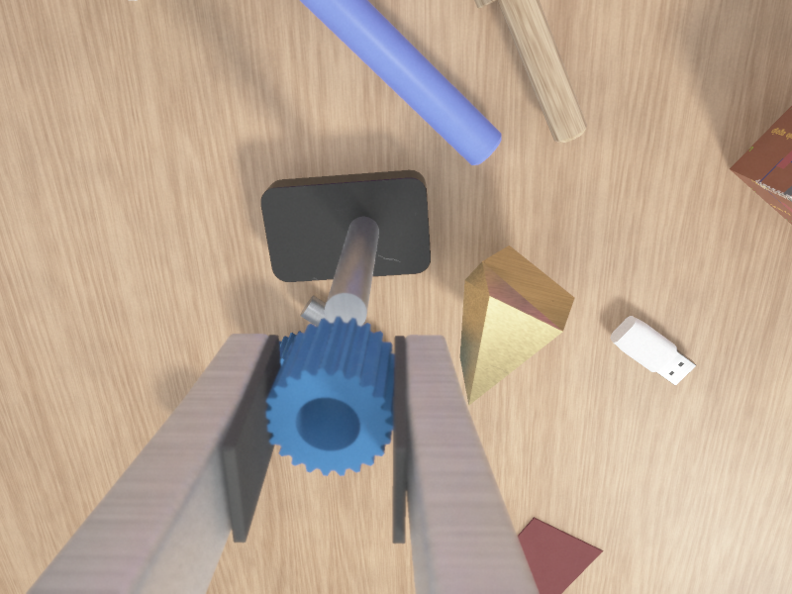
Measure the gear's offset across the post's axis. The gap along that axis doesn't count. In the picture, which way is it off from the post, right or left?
right

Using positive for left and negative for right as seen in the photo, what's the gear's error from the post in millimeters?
-2 mm

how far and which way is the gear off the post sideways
2 mm right

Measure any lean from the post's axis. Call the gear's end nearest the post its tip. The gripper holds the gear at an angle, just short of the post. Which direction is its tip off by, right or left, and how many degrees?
Right, 2 degrees

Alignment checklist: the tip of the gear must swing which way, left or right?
left

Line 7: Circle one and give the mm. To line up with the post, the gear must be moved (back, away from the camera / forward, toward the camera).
Forward, toward the camera, 2 mm
